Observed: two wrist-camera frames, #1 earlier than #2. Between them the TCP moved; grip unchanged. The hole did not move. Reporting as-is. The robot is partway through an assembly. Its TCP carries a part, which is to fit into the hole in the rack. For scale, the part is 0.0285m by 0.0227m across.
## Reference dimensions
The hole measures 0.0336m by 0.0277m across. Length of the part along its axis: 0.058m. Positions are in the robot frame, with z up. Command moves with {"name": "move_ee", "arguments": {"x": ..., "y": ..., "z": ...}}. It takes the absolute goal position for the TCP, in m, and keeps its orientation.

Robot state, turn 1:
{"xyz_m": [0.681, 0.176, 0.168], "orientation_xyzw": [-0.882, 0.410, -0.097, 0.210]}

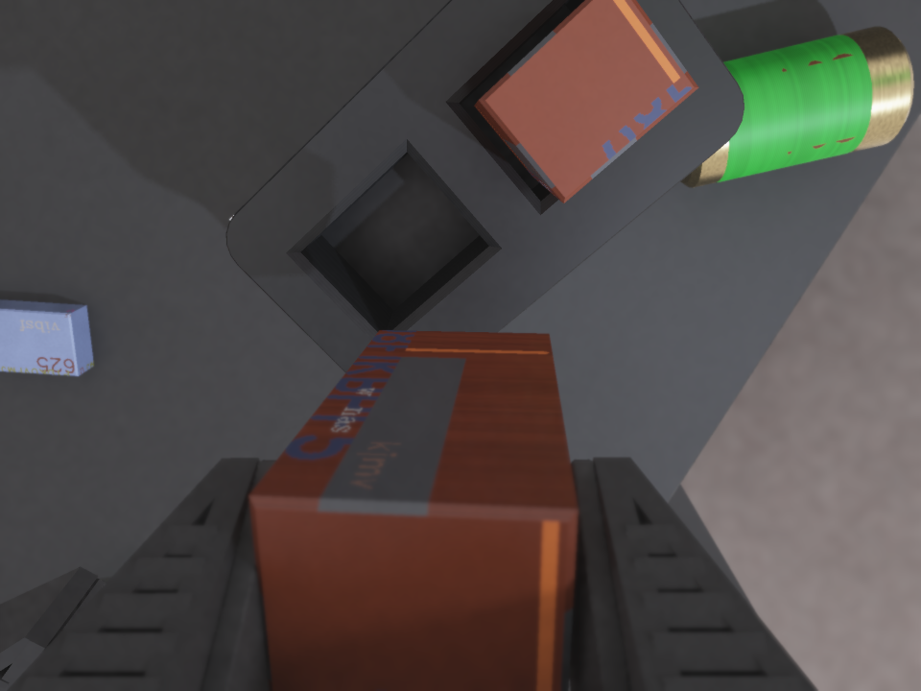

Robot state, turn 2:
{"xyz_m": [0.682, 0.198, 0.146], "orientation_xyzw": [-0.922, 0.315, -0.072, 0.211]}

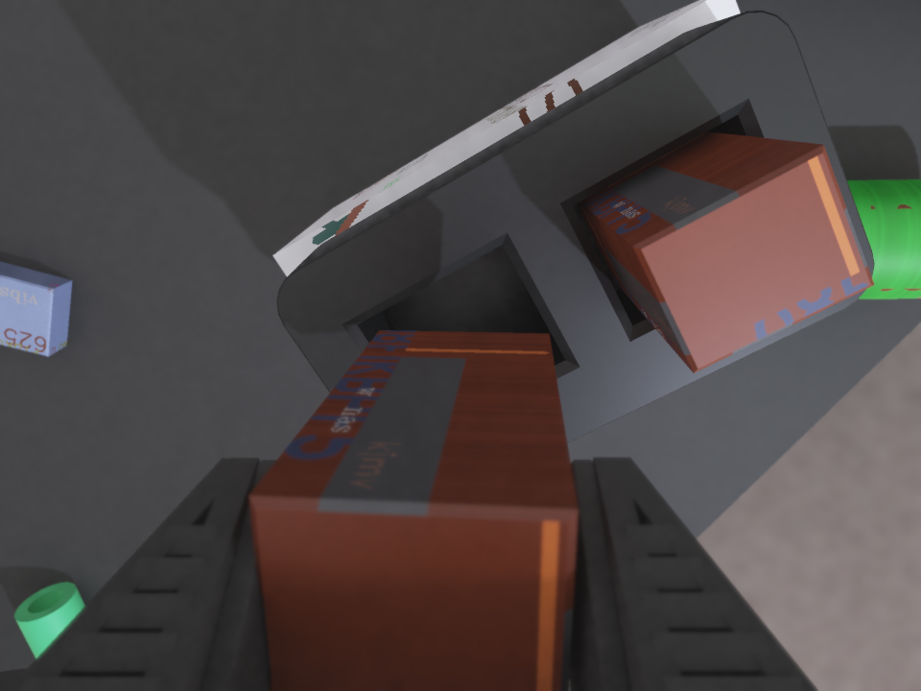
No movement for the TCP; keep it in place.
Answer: {"name": "move_ee", "arguments": {"x": 0.682, "y": 0.198, "z": 0.146}}
